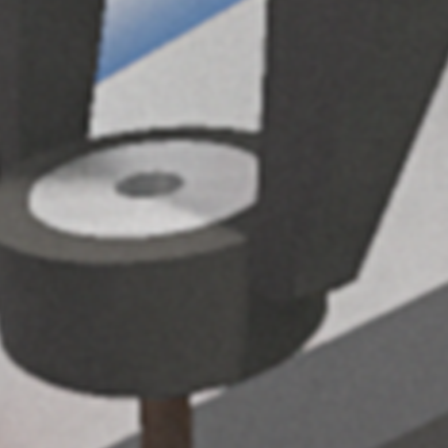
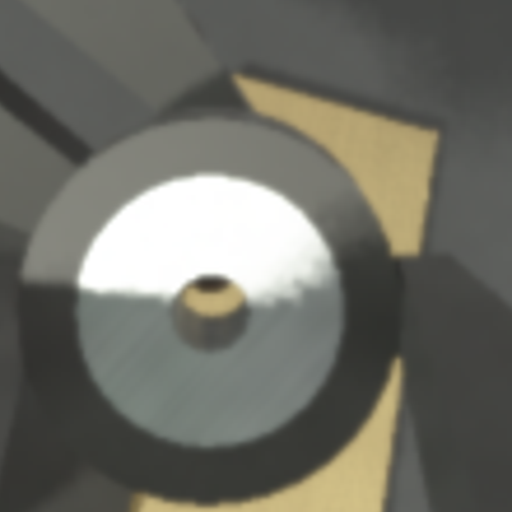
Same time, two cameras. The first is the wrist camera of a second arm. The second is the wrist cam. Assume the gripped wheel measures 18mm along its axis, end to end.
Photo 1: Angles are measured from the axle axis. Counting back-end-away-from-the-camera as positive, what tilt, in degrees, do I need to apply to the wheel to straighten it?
3 degrees

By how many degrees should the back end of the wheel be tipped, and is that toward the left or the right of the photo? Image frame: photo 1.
4°, toward the right.
